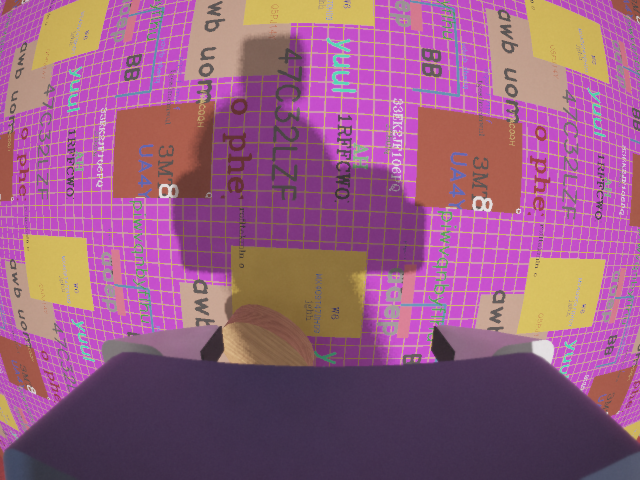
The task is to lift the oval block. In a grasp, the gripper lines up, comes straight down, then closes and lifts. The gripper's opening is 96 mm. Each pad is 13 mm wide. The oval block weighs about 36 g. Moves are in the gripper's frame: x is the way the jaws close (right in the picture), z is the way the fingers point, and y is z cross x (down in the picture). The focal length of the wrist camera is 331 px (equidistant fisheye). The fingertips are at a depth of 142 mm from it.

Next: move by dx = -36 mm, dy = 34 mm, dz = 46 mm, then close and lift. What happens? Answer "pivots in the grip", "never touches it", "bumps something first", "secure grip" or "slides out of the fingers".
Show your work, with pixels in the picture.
Open fingertips: (197, 351) and (348, 357)
Their height above the table: 26 mm
Way in: clear.
The fingers overlap it by 6 mm from their tips.
Width at the pads: 52 mm
Once gripped, the pads press on it about 10° from head-on.
Weight: about 36 g
Center of mass: (270, 349), 0 mm horizontally from the middle of where it's gripped
The pads can hold that.
Answer: secure grip
